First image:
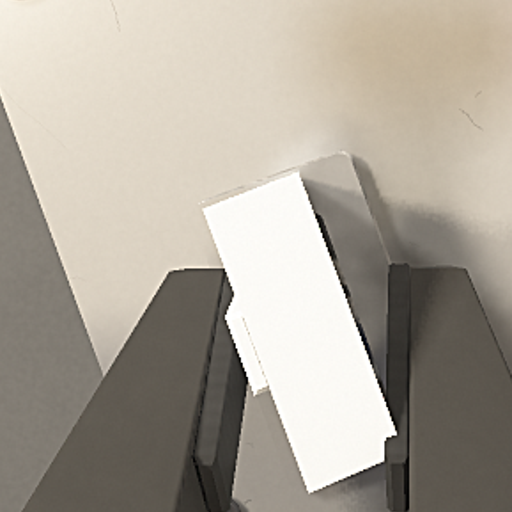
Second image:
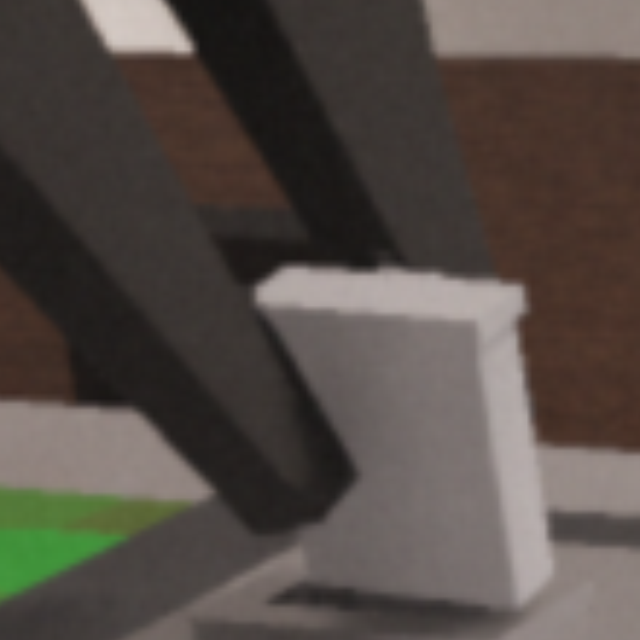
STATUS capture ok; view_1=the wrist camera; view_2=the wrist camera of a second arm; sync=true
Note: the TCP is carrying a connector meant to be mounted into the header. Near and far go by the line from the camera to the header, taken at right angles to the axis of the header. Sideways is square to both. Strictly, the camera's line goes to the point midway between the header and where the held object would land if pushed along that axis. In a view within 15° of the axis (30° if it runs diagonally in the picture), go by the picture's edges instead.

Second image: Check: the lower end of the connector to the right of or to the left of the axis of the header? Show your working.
Leading end at (431, 580), header at (389, 597)
Gap along the axis ≈ 1.7 mm
Pushed straight in, it lands at (434, 600)
Its miss has a component of 43.7 px to the right
Scale that way ≈ 12.24 px/mm
Offset = 43.7 / 12.24 = 3.6 mm
So: Right

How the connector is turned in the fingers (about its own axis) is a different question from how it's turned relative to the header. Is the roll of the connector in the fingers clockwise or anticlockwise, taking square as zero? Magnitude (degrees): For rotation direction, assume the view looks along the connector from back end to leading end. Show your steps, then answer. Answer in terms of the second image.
Across its leading end, its midline runs from (327, 568) to (537, 593)
Square in the fingers, that would run from (355, 550) to (510, 611)
So it's rolled about 20° anticlockwise
So: Anticlockwise, 20°

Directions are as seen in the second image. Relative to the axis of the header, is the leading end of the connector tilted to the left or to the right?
Right

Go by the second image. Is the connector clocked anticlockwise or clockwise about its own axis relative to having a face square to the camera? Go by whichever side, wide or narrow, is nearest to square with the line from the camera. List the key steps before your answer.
Across its leading end, its midline runs from (327, 568) to (537, 593)
Square to the camera, that would run from (310, 600) to (550, 560)
So it's rolled about 34° clockwise
So: Clockwise

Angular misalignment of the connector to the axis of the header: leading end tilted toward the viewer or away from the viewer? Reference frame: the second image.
Away

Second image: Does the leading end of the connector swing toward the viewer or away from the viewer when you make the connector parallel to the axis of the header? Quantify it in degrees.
Toward, 8°

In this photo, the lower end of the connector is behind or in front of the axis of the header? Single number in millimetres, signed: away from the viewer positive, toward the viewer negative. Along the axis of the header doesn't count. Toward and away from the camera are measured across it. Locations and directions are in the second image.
-2.4

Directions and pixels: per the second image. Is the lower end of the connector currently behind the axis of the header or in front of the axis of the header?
In front
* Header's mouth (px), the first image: (319, 322)
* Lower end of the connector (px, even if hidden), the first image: (302, 284)
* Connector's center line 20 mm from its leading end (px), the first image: (303, 319)
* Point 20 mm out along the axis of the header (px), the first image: (294, 391)
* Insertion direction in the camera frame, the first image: [0.01, -0.02, 1.00]
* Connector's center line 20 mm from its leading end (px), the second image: (390, 351)
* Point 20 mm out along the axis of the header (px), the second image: (355, 359)
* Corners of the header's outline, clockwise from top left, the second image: (260, 603), (310, 575), (519, 591), (473, 620)
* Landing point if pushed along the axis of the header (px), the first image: (304, 280)
